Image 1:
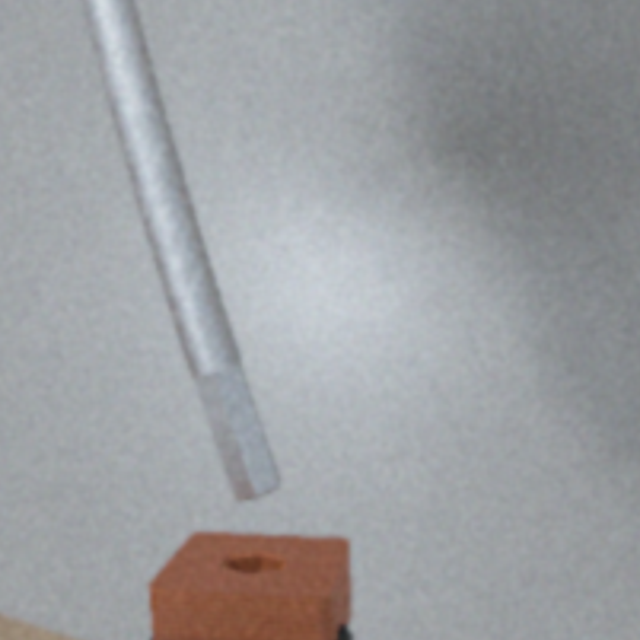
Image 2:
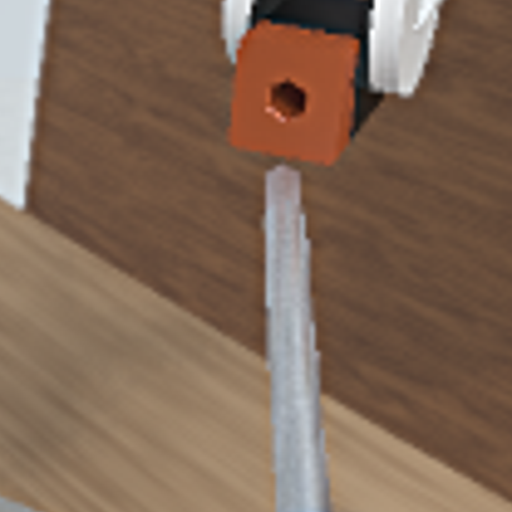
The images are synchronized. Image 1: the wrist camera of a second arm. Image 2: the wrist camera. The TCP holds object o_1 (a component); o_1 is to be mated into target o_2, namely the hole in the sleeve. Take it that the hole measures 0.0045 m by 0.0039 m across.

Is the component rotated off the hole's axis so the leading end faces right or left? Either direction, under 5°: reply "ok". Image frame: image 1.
Right
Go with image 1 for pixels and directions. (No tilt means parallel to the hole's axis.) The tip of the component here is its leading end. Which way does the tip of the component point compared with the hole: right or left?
Right
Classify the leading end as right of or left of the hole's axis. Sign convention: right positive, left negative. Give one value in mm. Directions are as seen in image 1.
0.6
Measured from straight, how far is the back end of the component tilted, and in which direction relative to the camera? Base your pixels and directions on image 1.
4.6°, away from the camera
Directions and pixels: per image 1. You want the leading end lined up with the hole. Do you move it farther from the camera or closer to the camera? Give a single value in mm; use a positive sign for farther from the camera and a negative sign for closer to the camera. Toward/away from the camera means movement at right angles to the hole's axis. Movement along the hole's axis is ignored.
-8.1
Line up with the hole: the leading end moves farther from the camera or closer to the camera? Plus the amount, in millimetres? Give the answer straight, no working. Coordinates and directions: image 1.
Closer, 8.1 mm
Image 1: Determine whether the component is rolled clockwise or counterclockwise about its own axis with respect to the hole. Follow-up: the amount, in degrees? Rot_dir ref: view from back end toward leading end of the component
Can't tell exactly from this view: probably between 15.0° clockwise and 13.0° counterclockwise. A closer look or another angle would help.
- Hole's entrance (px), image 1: (254, 561)
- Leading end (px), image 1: (259, 492)
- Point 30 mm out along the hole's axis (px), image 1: (246, 130)
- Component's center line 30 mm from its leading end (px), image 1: (140, 119)
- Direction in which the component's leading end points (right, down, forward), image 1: [0.31, 0.95, -0.04]
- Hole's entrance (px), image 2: (286, 101)
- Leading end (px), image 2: (282, 180)
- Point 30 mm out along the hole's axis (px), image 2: (194, 199)
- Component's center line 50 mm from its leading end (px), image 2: (297, 423)
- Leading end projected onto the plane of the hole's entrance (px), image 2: (289, 171)
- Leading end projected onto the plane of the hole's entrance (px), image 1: (261, 527)
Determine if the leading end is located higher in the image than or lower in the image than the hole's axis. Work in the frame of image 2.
Lower
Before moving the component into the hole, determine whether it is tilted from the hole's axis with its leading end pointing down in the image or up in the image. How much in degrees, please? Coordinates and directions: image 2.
Up, 3.9°
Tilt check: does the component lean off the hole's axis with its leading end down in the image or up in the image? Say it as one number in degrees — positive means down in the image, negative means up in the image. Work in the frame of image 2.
-3.9
